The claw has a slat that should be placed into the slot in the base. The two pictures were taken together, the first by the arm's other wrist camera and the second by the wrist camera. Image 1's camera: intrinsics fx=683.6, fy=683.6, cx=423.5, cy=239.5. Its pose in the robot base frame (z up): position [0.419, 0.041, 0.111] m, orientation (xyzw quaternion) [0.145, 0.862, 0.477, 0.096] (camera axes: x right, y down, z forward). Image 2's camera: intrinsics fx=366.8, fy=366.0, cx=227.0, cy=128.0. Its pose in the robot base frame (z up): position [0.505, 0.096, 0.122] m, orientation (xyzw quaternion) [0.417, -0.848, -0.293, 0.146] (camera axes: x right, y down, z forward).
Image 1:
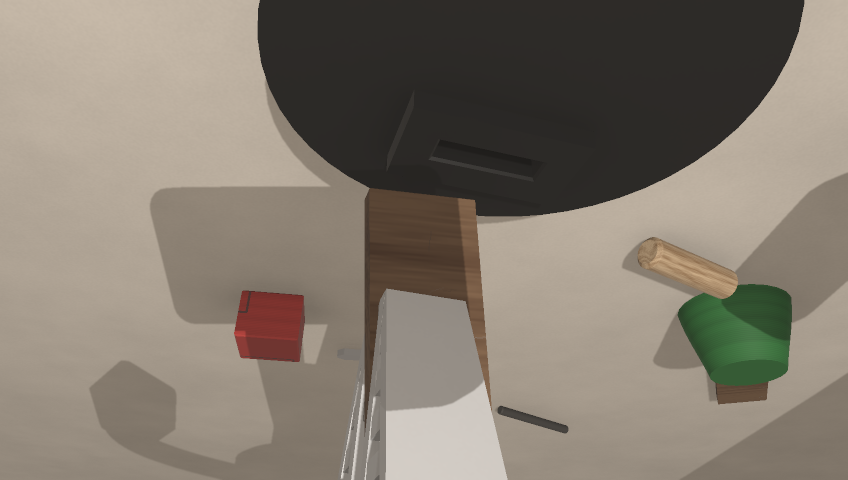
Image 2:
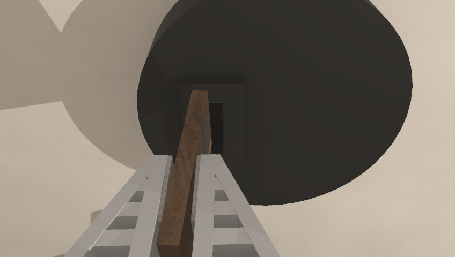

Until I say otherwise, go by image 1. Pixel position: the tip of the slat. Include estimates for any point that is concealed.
(420, 198)
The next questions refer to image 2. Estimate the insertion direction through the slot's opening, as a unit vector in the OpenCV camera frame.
[0.00, -0.62, 0.79]
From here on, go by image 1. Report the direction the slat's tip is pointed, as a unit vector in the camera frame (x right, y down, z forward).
[-0.04, -0.90, 0.44]
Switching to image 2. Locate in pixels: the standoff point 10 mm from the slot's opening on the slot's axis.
(213, 150)
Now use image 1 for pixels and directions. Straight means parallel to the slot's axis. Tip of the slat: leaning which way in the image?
Left
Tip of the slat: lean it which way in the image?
Right
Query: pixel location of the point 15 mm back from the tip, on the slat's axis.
(423, 271)
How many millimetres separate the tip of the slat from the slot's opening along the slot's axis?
10.4 mm
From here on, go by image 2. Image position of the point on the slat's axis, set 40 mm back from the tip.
(179, 242)
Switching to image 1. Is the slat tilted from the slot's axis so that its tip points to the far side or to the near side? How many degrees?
near side, 6 deg
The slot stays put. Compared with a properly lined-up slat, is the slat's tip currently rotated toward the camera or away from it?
The tip is rotated 6° toward the camera.
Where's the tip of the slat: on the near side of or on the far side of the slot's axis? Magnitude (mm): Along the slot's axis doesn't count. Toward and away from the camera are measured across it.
near side, 1.7 mm
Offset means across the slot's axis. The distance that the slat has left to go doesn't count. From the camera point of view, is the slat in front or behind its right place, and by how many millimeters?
In front, 1.7 mm
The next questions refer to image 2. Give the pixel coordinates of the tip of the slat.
(202, 118)
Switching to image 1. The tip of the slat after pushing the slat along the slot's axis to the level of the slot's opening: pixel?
(421, 156)
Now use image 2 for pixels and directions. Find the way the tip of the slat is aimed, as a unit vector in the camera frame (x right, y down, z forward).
[0.07, -0.69, 0.72]
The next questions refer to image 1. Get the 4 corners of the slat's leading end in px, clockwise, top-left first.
(369, 187), (474, 199), (467, 209), (364, 198)
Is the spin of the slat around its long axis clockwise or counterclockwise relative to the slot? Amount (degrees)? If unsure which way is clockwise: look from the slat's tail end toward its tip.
0 deg
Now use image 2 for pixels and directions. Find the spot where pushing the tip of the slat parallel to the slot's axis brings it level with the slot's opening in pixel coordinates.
(204, 98)
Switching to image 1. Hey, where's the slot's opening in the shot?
(488, 161)
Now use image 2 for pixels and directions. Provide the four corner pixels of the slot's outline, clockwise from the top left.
(204, 104), (221, 103), (223, 154), (207, 154)
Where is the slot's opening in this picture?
(214, 130)
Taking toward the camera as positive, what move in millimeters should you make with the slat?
-12.7 mm
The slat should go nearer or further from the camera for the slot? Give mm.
Further, 12.7 mm.
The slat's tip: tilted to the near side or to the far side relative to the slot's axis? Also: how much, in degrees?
near side, 6 deg
